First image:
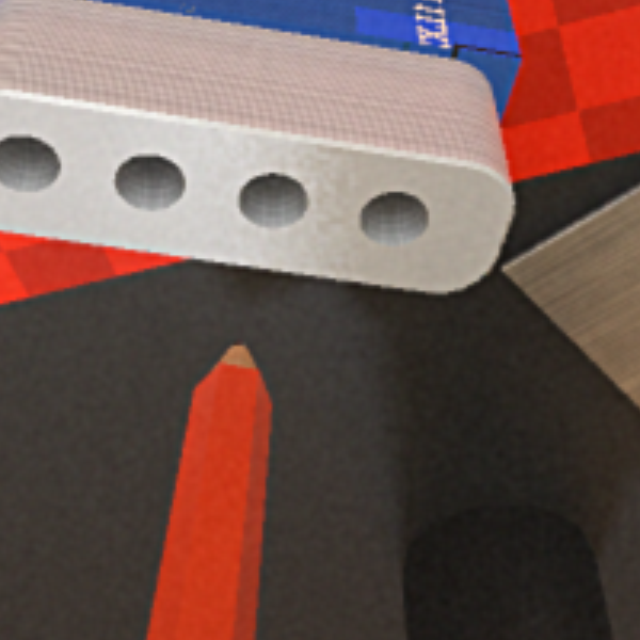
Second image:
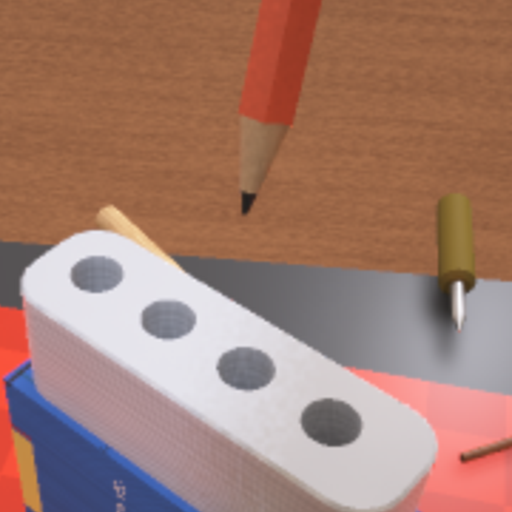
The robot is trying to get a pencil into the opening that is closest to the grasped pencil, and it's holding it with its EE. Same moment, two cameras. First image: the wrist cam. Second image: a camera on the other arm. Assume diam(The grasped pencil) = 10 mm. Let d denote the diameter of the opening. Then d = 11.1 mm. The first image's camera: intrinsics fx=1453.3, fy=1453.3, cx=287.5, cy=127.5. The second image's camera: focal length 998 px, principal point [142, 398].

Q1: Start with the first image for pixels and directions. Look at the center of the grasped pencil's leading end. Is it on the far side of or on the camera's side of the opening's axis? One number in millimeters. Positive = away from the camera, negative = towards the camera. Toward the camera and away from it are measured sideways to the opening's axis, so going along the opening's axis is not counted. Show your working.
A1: The first image: leading end at [240, 342], opening at [273, 201]
The second image: leading end at [244, 213], opening at [246, 368]
Let g be the gap along the axis, d the offset away from the first image's camera, and s the offset to the right in the first image
s ≈ -4.3 mm
In the first image it looks 19.4 mm out along the axis: 0.63 g + 0.78 d + 0.01 s = 19.4
In the second image it looks 25.3 mm out along the axis: 0.67 g - 0.67 d - 0.31 s = 25.3
Solving: g = 33.6 mm, d = -2.2 mm
Answer: -2.2

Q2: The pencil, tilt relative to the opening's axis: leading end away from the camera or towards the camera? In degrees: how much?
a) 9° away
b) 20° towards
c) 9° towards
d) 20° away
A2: d

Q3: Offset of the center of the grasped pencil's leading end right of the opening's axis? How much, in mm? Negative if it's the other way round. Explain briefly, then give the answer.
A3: Leading end at [240, 342], opening at [273, 201]
Gap along the axis ≈ 33.7 mm
Pushed straight in, it lands at [245, 190]
Its miss has a component of 27.5 px left
Scale that way ≈ 6.39 px/mm
Offset = 27.5 / 6.39 = 4.3 mm
Answer: -4.3

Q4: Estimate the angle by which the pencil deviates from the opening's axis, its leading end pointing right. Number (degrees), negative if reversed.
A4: 2
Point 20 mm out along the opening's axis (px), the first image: [272, 287]
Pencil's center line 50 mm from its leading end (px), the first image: [214, 540]
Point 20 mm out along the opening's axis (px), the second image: [254, 291]
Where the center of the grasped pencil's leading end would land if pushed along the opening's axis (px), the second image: [231, 352]
